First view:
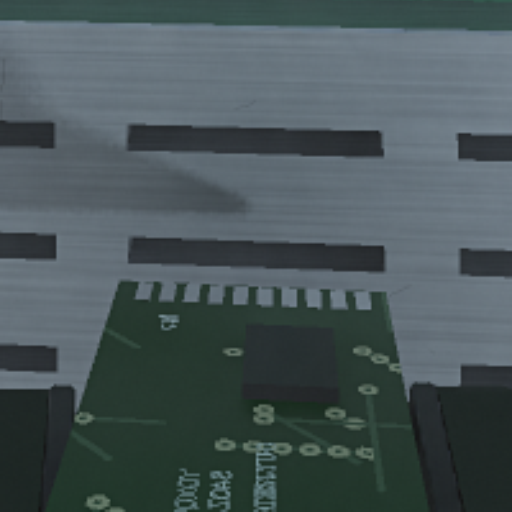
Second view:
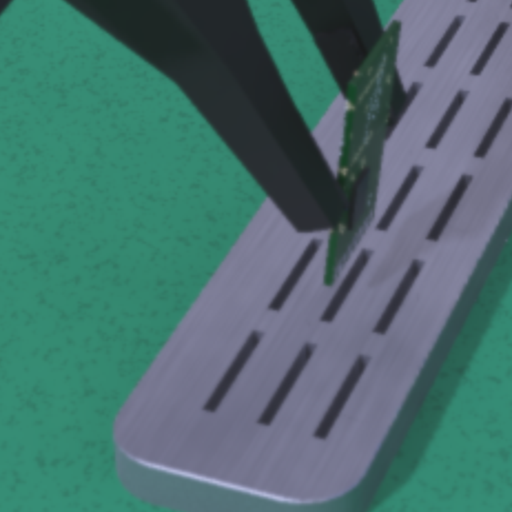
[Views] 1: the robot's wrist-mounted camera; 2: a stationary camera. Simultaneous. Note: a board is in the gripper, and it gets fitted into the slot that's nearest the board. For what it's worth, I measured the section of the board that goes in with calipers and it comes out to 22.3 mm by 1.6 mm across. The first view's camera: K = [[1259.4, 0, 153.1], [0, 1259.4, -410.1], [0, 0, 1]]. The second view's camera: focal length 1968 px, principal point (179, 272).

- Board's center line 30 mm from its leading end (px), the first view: (239, 497)
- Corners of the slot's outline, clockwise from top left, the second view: (362, 248), (374, 250), (331, 322), (318, 320)
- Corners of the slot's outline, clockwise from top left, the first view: (127, 236), (384, 245), (384, 272), (127, 263)

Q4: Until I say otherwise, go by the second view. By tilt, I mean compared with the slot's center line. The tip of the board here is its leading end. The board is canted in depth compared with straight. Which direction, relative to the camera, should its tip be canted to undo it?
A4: Toward the camera

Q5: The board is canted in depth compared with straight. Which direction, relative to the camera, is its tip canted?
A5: Away from the camera
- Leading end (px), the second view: (348, 251)
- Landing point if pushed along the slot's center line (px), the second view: (349, 284)

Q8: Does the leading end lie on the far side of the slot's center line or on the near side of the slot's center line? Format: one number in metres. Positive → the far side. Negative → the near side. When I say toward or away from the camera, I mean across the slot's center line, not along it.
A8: 0.000
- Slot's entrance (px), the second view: (347, 284)
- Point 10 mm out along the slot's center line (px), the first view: (253, 315)
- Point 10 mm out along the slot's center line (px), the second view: (346, 241)
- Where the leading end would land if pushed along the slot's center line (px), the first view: (252, 250)
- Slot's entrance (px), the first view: (254, 254)
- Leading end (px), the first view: (251, 295)
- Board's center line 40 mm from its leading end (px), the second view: (373, 67)

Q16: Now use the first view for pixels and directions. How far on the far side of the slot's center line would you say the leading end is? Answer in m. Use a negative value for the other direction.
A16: 0.000
